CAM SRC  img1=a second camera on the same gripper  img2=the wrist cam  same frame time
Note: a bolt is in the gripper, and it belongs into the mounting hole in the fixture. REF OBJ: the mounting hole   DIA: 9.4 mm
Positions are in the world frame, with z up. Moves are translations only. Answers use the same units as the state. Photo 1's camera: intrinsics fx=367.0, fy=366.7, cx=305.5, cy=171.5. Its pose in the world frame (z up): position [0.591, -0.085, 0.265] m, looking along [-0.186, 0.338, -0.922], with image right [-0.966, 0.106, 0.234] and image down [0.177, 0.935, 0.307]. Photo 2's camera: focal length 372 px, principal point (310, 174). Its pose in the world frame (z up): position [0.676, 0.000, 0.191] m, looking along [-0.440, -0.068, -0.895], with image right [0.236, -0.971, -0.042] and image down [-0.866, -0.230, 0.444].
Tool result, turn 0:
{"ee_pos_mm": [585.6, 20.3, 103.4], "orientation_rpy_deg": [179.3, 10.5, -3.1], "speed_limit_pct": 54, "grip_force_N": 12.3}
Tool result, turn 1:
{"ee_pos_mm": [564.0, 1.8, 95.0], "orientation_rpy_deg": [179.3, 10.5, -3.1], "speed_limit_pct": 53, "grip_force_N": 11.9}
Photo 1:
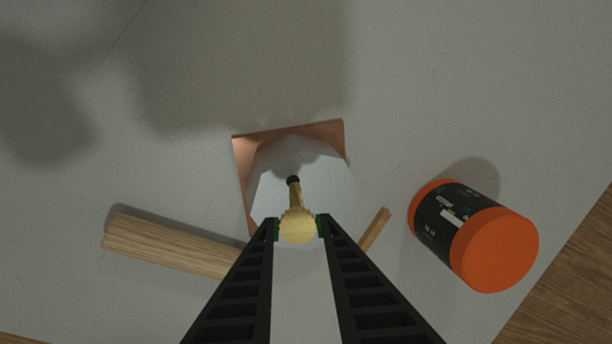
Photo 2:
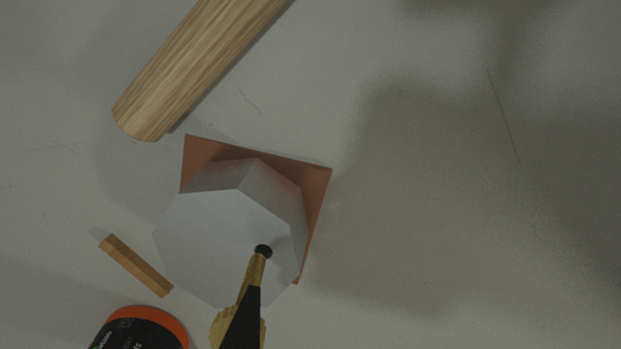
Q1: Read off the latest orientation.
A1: [179.3, 10.5, -3.1]
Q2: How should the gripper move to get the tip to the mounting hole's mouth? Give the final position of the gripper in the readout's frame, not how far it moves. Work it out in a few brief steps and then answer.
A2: Now at [564.0, 1.8, 95.0]
Move by [-0.3, -1.6, -7.3]
x: 564.0 - 0.3 = 563.7
y: 1.8 - 1.6 = 0.2
z: 95.0 - 7.3 = 87.7
So: [563.7, 0.2, 87.7]
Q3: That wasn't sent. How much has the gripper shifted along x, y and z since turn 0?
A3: [-21.6, -18.5, -8.4]
